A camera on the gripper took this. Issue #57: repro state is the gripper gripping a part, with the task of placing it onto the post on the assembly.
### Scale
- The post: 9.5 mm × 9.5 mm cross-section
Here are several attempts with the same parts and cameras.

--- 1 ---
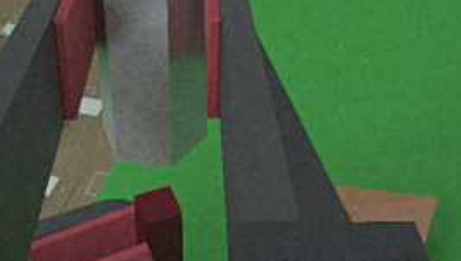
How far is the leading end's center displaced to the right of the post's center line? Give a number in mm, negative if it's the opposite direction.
0.0
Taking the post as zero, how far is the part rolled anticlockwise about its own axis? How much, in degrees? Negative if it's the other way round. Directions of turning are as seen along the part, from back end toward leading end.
0.0
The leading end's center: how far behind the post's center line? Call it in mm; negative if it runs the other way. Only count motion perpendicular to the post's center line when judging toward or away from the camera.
0.1
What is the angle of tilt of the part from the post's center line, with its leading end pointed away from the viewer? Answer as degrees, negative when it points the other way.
0.1
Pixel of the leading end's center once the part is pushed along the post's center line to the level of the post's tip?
(157, 203)

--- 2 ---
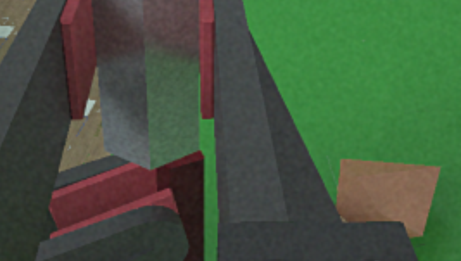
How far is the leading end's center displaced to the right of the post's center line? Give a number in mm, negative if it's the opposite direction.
-5.8
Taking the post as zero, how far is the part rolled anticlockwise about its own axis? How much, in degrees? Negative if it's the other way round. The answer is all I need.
-22.1
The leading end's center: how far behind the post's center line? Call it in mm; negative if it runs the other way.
-5.6
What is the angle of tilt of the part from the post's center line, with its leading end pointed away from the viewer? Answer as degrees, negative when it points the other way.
0.0
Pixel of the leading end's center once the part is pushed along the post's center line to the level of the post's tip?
(155, 168)

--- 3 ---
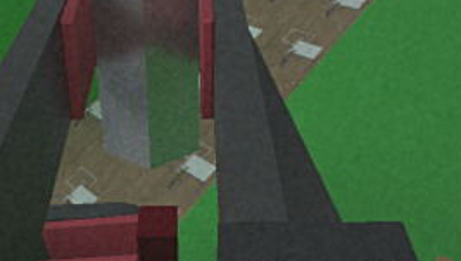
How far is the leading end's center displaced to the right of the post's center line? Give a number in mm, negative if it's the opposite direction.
0.0
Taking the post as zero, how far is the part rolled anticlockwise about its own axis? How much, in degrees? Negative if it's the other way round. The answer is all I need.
0.0
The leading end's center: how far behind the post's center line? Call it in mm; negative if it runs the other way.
0.0
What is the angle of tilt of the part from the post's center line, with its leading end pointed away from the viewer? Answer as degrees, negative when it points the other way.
0.0
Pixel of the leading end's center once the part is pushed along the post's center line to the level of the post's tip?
(157, 220)

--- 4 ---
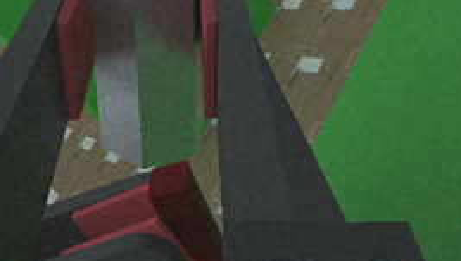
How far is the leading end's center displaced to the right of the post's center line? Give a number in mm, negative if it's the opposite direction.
1.4
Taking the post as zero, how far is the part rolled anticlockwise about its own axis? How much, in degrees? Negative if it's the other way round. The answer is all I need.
-7.8
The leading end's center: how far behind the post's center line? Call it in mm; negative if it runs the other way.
-2.7
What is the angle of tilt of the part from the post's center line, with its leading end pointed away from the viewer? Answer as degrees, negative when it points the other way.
7.4
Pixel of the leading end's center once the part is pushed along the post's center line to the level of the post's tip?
(177, 182)

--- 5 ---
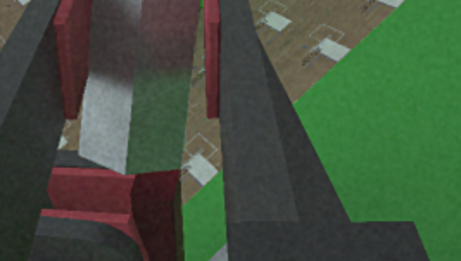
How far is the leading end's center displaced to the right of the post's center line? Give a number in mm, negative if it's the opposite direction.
-4.0
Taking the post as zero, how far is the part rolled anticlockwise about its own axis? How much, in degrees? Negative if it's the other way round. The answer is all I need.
4.3
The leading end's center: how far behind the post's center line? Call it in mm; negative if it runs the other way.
-0.7
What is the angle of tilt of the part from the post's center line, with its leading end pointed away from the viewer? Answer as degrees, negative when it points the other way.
-22.4
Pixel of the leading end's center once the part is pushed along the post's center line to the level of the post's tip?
(137, 186)

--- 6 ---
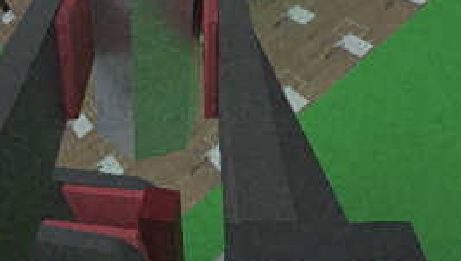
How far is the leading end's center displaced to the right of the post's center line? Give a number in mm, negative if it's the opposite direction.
-0.7
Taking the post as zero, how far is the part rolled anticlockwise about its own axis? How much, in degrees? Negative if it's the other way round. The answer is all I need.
-0.1
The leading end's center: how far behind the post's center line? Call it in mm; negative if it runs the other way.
-2.1
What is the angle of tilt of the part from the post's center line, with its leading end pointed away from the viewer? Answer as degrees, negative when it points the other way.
1.0
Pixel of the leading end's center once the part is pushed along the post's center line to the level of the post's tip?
(157, 210)

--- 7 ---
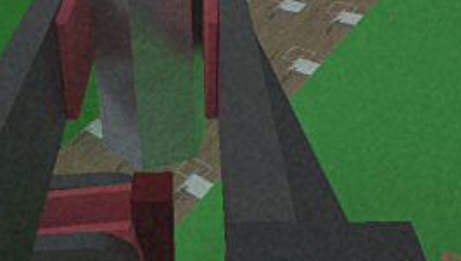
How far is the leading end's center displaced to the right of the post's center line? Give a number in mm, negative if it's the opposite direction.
1.5
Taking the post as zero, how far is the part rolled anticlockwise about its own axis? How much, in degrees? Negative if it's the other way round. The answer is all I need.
-11.6
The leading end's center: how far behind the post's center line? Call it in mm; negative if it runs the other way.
-0.4
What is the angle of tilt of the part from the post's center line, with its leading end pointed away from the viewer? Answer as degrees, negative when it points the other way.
-0.7
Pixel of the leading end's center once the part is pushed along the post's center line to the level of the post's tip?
(158, 186)
